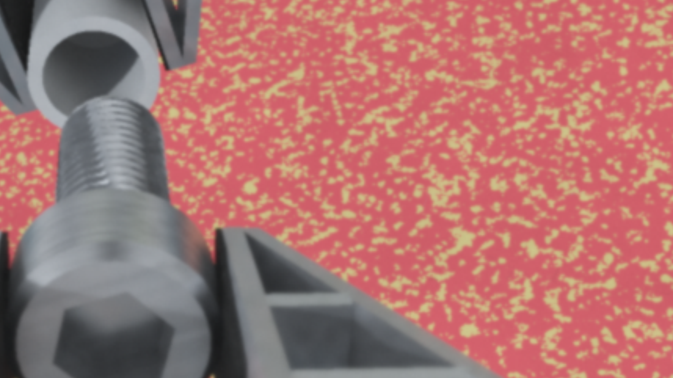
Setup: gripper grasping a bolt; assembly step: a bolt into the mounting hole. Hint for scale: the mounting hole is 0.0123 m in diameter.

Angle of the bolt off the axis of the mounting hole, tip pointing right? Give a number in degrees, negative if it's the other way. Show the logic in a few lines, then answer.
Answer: Tip at (111, 142)
30 mm back along its center line: (112, 275)
If it were straight, that would be at (114, 300)
The difference has a component of 1.7 px left
At about 10.89 px/mm, that's 1.7 / 10.89 = 0.2 mm
Its tail end leans asin(0.2 / 30) = 0° that way
So: 0
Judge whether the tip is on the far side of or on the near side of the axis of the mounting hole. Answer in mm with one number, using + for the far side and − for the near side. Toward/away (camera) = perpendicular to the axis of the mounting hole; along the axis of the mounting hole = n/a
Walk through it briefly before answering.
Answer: Tip at (111, 142), mounting hole at (93, 78)
Gap along the axis ≈ 12.2 mm
Pushed straight in, it lands at (110, 93)
Its miss has a component of 15.0 px to the far side
Scale that way ≈ 7.6 px/mm
Offset = 15.0 / 7.6 = 2.0 mm
So: 2.0
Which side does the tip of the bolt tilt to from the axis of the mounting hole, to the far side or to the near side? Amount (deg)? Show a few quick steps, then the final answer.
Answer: Tip at (111, 142)
30 mm back along its center line: (112, 275)
If it were straight, that would be at (114, 300)
The difference has a component of 24.1 px to the near side
At about 8.89 px/mm, that's 24.1 / 8.89 = 2.7 mm
Its tail end leans asin(2.7 / 30) = 5° that way, so its tip points to the far side
So: Far side, 5°
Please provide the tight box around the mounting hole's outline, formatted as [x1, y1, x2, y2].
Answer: [42, 30, 145, 123]
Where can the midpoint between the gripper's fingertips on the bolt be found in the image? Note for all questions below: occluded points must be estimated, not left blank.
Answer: (113, 300)
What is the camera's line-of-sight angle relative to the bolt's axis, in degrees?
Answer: 24°
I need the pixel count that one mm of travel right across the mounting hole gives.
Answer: 8.5
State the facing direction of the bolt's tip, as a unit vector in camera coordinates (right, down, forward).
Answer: [-0.03, -0.48, 0.88]
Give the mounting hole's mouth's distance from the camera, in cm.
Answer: 15.7 cm
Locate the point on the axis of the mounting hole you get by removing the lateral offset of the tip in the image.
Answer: (93, 127)
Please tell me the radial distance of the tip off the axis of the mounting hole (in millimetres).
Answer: 2.8 mm
